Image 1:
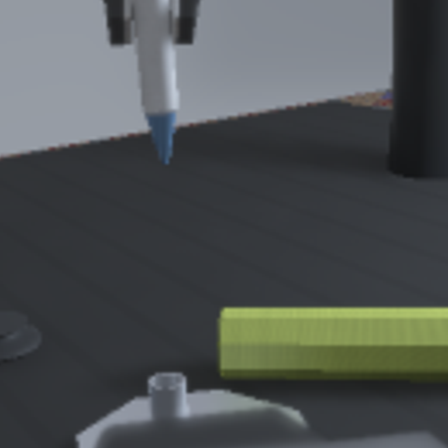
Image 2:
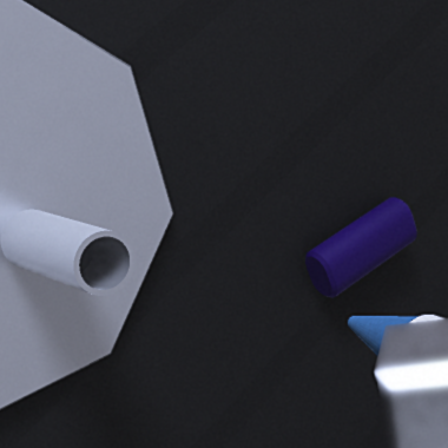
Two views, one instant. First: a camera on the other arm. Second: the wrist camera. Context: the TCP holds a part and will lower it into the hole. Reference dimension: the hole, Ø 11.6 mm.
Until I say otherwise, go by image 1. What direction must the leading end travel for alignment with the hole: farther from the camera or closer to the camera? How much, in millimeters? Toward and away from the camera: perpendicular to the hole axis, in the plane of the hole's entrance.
Farther, 0.8 mm
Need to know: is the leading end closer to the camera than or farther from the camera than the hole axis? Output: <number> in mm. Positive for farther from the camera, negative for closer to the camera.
-0.8
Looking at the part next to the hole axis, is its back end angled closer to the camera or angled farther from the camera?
Farther
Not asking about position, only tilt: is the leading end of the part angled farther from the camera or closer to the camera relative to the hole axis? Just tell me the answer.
Closer
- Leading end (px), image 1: (165, 163)
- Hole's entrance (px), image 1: (167, 380)
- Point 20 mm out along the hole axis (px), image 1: (164, 331)
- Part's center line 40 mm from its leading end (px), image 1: (153, 34)
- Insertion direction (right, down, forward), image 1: [0.08, 0.88, 0.47]
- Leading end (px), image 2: (352, 322)
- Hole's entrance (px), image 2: (105, 263)
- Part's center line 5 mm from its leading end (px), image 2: (372, 330)
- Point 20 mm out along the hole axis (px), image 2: (154, 279)
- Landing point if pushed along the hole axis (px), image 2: (105, 247)
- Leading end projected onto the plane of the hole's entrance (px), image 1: (176, 380)
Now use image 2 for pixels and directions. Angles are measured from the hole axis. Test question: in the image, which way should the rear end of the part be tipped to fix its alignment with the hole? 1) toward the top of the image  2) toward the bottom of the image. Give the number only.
1
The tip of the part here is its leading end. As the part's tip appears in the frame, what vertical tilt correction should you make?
Tip tilted down
